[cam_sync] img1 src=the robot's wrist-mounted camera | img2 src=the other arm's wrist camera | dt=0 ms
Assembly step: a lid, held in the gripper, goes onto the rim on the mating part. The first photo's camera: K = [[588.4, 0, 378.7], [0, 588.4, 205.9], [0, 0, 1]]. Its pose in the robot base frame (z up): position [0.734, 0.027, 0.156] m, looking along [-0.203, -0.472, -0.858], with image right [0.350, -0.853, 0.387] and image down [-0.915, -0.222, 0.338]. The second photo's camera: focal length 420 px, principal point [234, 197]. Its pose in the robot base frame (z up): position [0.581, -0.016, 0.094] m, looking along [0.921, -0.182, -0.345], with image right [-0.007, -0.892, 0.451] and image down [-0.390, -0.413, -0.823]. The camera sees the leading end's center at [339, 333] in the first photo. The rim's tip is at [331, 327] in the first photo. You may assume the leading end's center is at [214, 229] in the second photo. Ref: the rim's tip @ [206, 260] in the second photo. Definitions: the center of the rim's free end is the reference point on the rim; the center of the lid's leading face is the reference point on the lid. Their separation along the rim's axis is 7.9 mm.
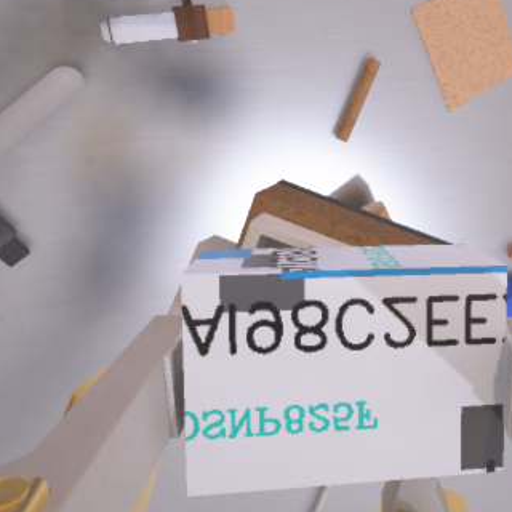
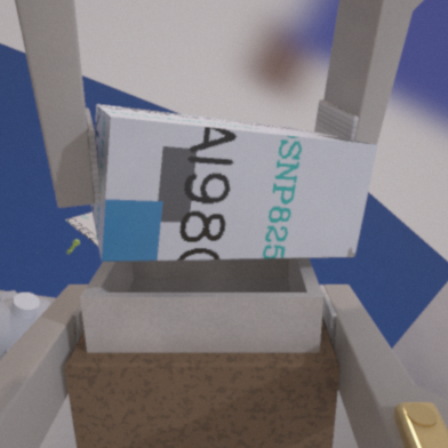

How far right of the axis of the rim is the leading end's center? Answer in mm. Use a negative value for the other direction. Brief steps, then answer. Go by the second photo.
Leading end at [214, 229], rim at [206, 260]
Gap along the axis ≈ 7.9 mm
Pushed straight on, it lands at [214, 257]
Its miss has a component of 7.9 px right
Scale that way ≈ 3.84 px/mm
Offset = 7.9 / 3.84 = 2.1 mm
=> 2.1

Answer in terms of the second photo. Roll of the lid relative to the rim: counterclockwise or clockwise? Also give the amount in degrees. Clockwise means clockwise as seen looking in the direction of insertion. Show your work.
Across its leading end, its midline runs from [95, 228] to [311, 230]
Matched to the rim, that would run from [100, 215] to [325, 243]
So it's rolled about 21° counterclockwise
=> counterclockwise, 21°

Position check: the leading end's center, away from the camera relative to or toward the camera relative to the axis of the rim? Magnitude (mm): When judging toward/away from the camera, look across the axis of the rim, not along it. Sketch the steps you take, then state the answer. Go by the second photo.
The second photo: leading end at [214, 229], rim at [206, 260]
The first photo: leading end at [339, 333], rim at [331, 327]
Let g be the gap along the axis, d the offset away from the second photo's camera, and s the offset to the right in the second photo
s ≈ 2.1 mm
In the second photo it looks 7.9 mm out along the axis: 0.89 g + 0.45 d = 7.9
In the first photo it looks 0.9 mm out along the axis: 0.34 g - 0.94 d + 0.03 s = 0.9
Solving: g = 7.9 mm, d = 2.0 mm
=> away, 2.0 mm

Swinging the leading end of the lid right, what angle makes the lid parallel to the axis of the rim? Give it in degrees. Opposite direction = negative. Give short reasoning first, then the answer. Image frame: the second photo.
Leading end at [214, 229]
20 mm back along its center line: [223, 152]
If it were straight, that would be at [212, 153]
The difference has a component of 11.1 px right
At about 4.09 px/mm, that's 11.1 / 4.09 = 2.7 mm
Its back end leans asin(2.7 / 20) = 8° that way, so its leading end points left
=> 8

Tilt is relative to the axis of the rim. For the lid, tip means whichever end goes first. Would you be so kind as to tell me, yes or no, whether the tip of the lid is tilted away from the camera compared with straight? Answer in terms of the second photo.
No

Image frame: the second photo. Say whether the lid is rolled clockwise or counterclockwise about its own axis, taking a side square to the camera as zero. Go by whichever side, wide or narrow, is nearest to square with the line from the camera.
counterclockwise
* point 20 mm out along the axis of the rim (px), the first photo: [322, 359]
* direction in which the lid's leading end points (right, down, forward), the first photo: [-0.15, -0.08, 0.99]
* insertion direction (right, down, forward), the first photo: [0.01, -0.13, 0.99]
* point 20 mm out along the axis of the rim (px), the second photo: [205, 187]
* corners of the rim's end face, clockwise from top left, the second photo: [120, 234], [300, 234], [323, 297], [80, 297]
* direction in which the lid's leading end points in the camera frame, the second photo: [-0.13, 0.97, 0.22]
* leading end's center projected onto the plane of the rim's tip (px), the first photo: [341, 322]

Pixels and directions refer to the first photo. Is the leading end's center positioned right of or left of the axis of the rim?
right

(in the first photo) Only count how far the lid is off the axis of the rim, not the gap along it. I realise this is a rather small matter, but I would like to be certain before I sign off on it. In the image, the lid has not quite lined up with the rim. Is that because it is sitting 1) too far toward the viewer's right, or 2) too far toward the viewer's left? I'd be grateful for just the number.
1
